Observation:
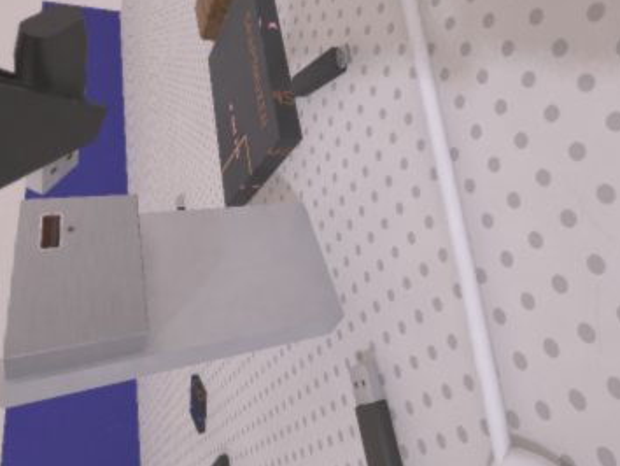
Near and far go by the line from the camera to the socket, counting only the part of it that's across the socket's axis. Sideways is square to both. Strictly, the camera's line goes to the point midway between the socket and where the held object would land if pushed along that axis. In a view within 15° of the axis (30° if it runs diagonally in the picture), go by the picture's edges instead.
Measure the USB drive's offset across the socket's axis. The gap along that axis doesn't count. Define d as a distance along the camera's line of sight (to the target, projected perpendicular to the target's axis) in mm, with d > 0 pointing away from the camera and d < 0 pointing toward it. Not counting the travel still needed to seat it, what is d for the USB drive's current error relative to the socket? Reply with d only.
-15
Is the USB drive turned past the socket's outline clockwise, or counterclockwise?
clockwise
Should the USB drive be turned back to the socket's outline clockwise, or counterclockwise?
counterclockwise
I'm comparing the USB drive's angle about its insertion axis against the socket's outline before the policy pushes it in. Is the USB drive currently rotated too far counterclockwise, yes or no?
No.
